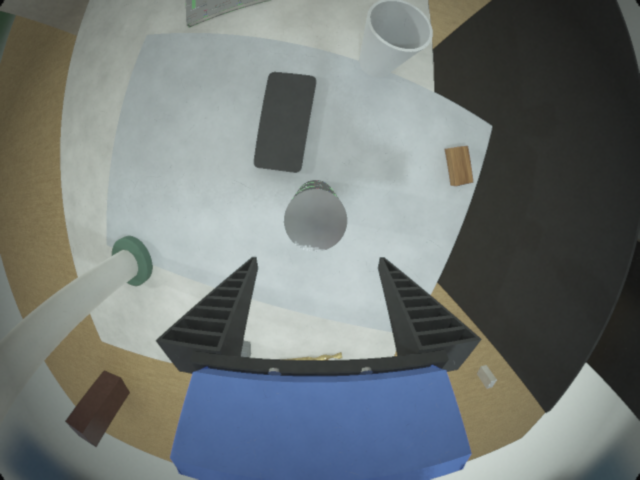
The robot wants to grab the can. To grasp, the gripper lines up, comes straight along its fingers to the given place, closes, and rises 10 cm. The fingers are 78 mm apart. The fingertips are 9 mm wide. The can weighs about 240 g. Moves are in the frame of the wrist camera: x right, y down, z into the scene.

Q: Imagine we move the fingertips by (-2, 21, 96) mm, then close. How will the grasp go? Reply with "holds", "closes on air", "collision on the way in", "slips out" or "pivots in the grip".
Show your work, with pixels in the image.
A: Open fingertips: (279, 274) and (354, 274)
Their height above the table: 103 mm
Way in: clear.
Between the pads: nothing. They close 33 mm to the side of it.
Answer: closes on air

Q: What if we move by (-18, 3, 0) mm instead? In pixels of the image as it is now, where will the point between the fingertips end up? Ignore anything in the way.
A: (289, 267)

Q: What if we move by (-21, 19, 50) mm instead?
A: (293, 279)
